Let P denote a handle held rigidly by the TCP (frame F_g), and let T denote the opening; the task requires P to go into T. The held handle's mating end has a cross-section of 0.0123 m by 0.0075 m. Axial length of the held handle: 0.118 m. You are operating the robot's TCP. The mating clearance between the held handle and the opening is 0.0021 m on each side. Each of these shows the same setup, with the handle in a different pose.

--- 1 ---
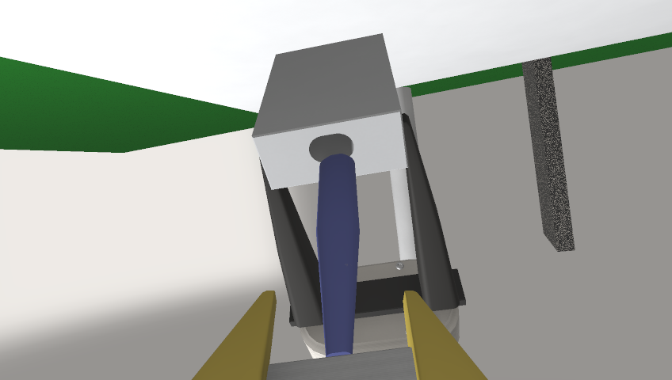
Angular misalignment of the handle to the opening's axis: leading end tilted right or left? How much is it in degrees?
0°

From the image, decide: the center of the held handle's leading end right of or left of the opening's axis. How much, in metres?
Right, 0.002 m

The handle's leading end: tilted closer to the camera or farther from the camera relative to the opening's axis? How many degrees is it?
Farther, 3°

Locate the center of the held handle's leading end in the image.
[337, 159]

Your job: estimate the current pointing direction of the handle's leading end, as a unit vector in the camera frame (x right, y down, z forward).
[-0.01, -0.58, 0.81]

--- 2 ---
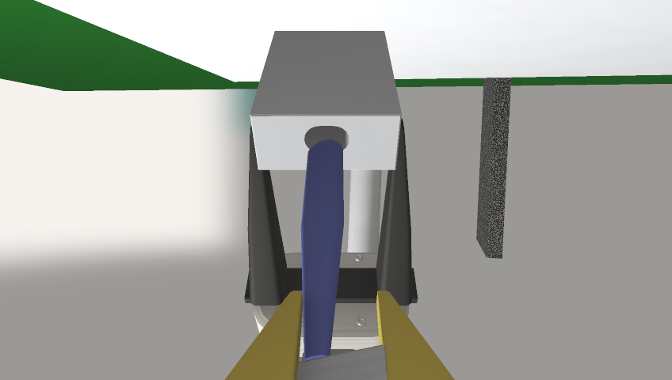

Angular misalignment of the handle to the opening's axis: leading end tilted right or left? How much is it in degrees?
0°

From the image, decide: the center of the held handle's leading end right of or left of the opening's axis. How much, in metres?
0.000 m

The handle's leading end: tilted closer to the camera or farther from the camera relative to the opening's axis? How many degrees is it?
0°

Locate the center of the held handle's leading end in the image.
[325, 145]

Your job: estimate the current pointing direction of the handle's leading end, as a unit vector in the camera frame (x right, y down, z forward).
[0.00, -0.65, 0.76]

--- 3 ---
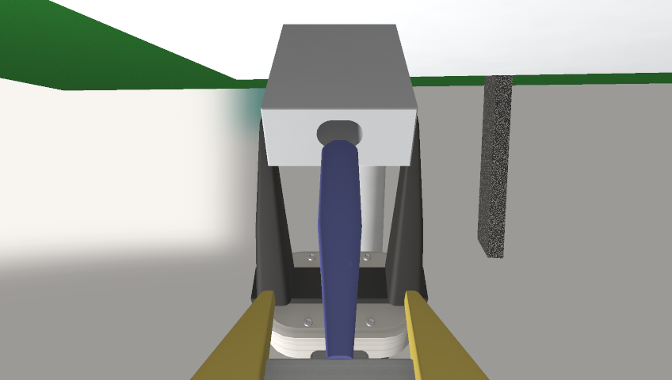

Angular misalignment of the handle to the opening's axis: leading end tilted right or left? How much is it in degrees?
0°

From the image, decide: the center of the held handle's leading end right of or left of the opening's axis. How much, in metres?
0.000 m

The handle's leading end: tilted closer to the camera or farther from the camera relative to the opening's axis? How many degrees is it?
0°

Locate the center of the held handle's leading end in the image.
[339, 145]

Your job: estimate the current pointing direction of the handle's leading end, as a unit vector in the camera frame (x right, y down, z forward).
[0.00, -0.65, 0.76]

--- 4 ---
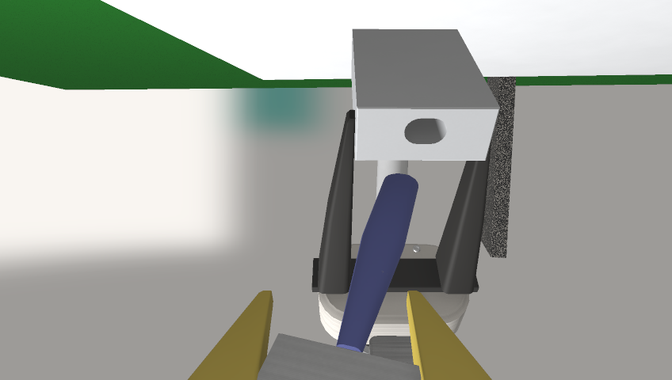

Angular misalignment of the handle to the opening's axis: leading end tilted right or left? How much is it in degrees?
Right, 11°

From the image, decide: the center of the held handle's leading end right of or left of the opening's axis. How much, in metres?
Left, 0.012 m

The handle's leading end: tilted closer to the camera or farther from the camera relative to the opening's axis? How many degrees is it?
Farther, 15°

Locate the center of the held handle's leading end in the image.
[402, 179]

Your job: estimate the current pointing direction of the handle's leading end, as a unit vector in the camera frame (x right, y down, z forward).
[0.26, -0.47, 0.84]

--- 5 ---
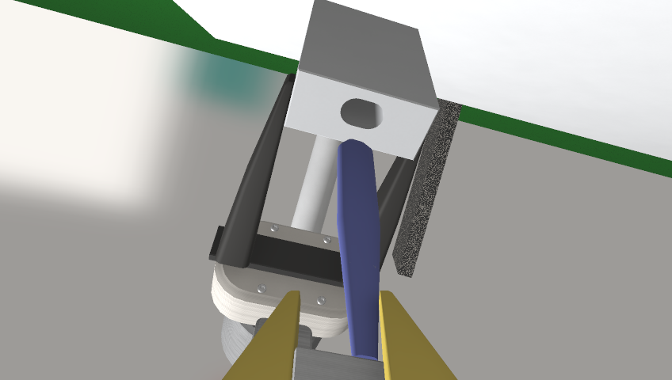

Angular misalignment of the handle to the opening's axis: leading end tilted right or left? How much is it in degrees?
Left, 2°

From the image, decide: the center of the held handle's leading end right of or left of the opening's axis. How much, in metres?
Left, 0.003 m

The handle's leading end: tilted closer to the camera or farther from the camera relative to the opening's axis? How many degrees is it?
0°

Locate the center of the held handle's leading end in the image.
[355, 145]

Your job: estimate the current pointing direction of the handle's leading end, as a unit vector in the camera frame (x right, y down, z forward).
[0.00, -0.65, 0.76]
